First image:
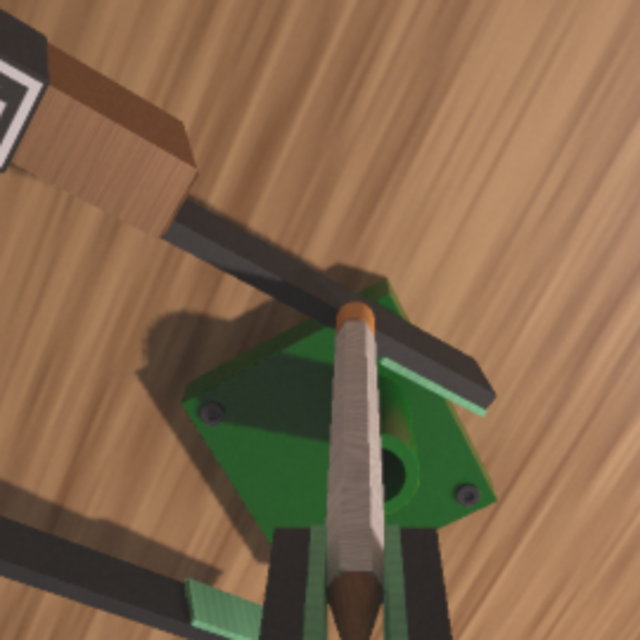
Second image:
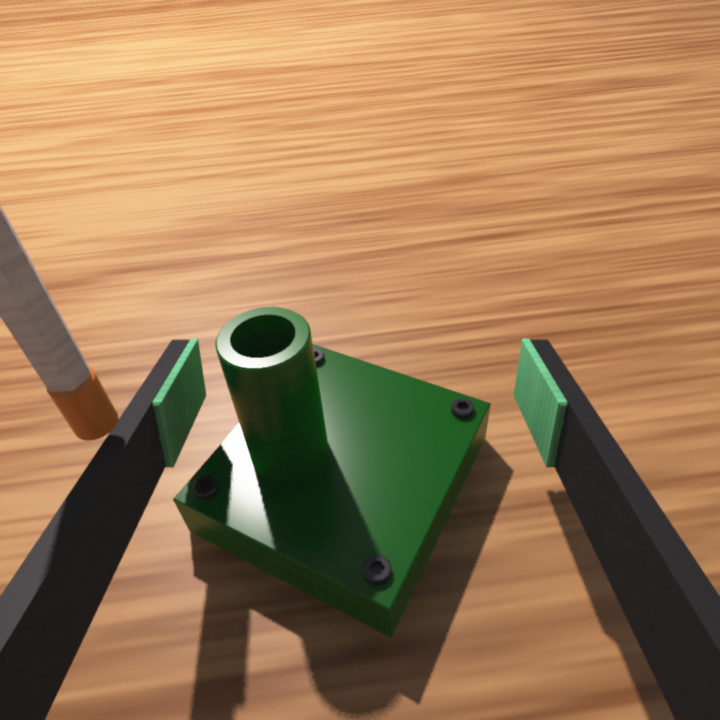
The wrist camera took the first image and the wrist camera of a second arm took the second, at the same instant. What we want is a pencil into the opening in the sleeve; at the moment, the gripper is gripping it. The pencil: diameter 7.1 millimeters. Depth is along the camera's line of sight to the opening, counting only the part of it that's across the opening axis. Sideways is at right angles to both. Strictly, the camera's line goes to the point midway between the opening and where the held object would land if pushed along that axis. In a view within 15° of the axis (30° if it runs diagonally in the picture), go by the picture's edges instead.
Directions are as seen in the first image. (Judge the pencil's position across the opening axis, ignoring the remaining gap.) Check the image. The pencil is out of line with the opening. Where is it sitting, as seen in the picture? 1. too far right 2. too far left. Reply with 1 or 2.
2

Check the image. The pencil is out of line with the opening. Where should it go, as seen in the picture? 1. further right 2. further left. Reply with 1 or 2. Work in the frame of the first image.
1

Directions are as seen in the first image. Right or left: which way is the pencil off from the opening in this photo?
It's off to the left.

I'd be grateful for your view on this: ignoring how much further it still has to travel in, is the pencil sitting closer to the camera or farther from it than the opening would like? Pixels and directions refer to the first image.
closer

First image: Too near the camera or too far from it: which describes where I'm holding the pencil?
Too near the camera.

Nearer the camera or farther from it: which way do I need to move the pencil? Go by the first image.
Farther from it.
